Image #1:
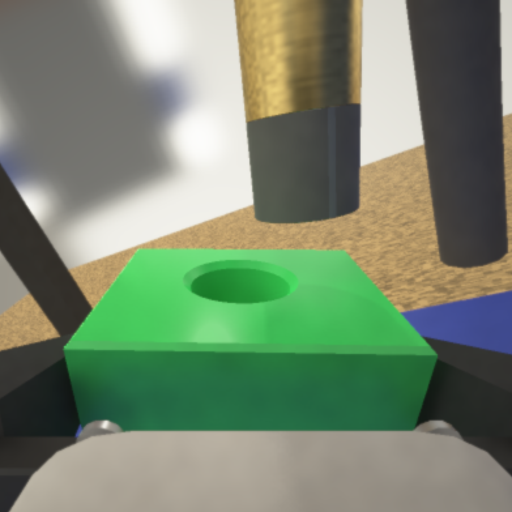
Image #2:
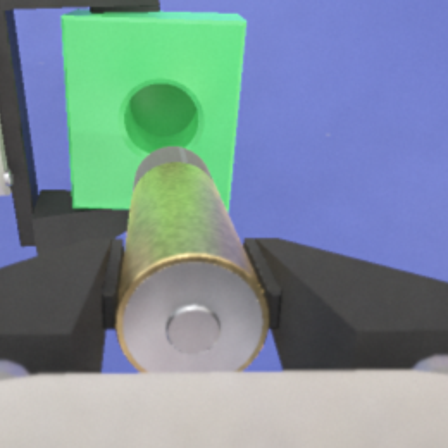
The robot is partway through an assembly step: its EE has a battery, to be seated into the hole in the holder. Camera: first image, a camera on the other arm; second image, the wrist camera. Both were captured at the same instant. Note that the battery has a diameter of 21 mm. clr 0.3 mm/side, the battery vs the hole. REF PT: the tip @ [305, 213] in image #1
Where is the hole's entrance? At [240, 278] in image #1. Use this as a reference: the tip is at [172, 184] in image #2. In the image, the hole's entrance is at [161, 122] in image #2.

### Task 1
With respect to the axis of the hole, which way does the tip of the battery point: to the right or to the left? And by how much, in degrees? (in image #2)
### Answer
3° left

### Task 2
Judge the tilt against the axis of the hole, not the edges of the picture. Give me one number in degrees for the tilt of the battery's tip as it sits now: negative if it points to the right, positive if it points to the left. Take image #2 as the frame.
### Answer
+3°

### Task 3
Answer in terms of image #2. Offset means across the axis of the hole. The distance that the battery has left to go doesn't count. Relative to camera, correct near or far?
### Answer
Near

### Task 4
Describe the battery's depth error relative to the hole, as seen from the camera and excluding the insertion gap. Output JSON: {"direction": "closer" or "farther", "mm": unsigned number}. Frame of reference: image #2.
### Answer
{"direction": "farther", "mm": 13}

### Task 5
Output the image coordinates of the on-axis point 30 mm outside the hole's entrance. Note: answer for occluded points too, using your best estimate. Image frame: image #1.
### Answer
[244, 122]

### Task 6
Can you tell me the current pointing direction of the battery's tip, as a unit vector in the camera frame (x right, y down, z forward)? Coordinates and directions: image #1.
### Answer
[0.14, 0.91, 0.40]

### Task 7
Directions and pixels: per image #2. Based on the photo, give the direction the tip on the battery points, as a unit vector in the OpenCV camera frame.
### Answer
[-0.02, -0.31, 0.95]

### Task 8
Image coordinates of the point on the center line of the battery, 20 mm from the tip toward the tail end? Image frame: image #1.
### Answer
[300, 104]

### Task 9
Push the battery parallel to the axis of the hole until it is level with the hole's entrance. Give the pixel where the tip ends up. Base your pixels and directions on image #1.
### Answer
[299, 272]

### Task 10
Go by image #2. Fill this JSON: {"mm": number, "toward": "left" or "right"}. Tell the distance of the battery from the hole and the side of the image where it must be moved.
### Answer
{"mm": 4, "toward": "left"}

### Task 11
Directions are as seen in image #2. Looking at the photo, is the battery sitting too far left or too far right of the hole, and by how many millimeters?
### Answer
Too far right, 4 mm

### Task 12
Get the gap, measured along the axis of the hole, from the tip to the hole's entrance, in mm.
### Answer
13

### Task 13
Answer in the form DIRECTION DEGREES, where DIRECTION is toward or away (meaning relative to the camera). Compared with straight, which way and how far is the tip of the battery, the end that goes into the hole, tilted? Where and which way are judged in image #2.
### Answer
away 8

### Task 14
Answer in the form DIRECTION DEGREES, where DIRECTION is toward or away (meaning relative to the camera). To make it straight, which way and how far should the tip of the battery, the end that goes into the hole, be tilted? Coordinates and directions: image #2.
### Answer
toward 8

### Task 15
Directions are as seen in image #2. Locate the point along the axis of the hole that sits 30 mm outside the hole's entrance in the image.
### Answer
[156, 159]

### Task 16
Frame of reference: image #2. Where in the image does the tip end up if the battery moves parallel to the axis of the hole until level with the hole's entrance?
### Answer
[173, 166]
